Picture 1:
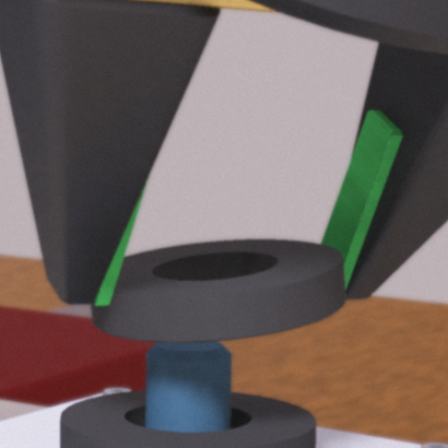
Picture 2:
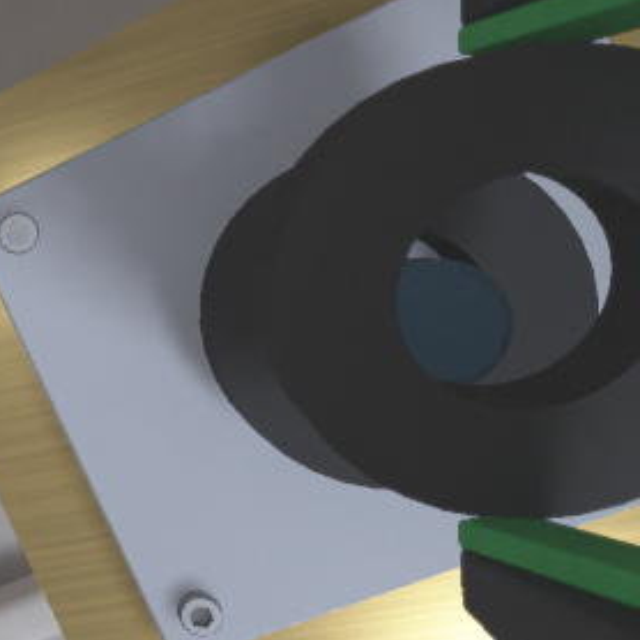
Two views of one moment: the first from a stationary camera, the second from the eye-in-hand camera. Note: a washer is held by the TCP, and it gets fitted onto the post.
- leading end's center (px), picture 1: x=219, y=309
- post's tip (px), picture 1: x=189, y=344
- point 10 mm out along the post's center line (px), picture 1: x=190, y=276
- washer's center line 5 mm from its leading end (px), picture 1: x=216, y=275
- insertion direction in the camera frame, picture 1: [-0.02, 1.00, 0.02]
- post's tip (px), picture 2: x=445, y=326
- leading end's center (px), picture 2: x=484, y=279
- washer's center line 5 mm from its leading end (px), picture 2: x=519, y=290
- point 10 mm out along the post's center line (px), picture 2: x=507, y=339
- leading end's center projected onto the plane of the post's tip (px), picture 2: x=455, y=277
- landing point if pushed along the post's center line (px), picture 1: x=218, y=343

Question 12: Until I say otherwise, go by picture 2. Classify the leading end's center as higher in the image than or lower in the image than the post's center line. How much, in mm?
5 mm higher

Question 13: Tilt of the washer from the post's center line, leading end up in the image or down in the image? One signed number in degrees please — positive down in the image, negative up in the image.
-7

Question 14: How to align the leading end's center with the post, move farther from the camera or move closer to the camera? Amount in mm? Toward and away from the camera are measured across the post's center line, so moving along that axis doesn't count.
0 mm

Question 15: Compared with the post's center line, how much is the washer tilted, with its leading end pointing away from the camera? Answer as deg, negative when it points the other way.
-1

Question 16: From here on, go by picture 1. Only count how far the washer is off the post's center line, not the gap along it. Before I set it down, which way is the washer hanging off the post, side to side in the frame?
Right

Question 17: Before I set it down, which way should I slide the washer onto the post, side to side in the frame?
Left
